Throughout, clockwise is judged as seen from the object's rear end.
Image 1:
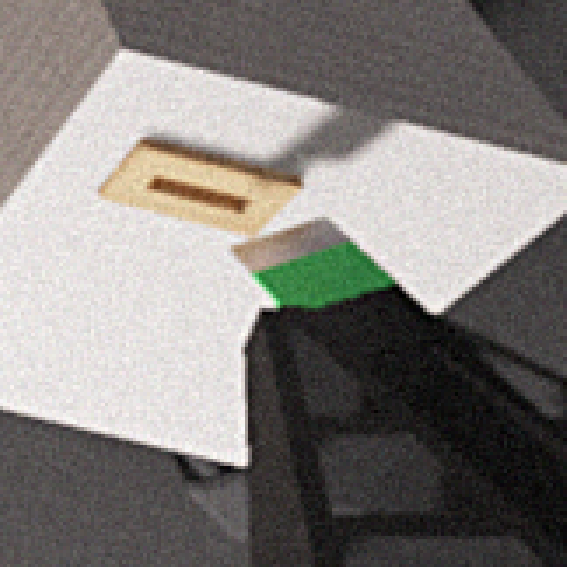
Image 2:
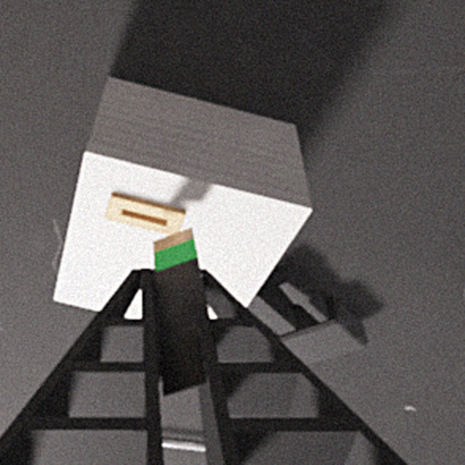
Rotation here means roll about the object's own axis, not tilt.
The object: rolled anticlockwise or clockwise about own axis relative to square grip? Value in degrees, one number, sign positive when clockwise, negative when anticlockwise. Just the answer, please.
-24

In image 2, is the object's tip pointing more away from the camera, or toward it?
Away
